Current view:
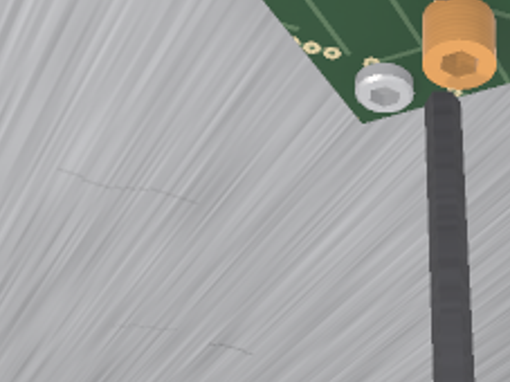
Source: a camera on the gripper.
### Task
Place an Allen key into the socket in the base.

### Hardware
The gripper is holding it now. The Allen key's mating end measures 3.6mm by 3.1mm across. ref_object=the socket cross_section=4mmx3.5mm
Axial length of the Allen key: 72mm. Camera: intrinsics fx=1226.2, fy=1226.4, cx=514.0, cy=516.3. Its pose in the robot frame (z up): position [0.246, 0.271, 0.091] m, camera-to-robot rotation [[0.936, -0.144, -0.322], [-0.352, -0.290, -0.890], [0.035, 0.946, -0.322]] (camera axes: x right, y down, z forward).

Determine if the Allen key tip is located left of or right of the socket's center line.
Left
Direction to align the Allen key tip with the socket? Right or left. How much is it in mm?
Right, 2 mm
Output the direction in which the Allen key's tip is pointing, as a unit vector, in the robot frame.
[-0.07, -0.13, -0.99]
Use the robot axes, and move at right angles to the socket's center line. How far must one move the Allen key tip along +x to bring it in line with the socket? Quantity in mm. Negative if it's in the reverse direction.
2
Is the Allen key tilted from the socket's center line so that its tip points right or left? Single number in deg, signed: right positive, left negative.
-1.0
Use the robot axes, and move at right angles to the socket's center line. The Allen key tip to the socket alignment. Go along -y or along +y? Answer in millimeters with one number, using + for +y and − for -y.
0
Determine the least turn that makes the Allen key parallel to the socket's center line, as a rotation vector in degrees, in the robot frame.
[8, -4, 0]
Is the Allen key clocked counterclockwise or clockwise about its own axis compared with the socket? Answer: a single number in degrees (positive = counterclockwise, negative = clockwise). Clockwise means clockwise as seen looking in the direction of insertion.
-20.7
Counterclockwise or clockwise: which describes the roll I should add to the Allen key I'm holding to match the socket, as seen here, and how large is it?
Counterclockwise, 20.7°.
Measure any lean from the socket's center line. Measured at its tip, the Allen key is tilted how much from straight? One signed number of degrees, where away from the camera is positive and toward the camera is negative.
+8.6°
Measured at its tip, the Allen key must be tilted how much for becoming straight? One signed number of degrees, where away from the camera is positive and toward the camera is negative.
-8.6°
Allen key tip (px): (442, 101)
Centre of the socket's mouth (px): (459, 65)
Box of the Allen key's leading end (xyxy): [425, 89, 459, 113]
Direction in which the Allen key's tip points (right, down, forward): [-0.06, -0.89, 0.46]
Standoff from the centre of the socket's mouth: 3 mm
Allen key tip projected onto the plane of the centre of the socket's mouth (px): (442, 72)
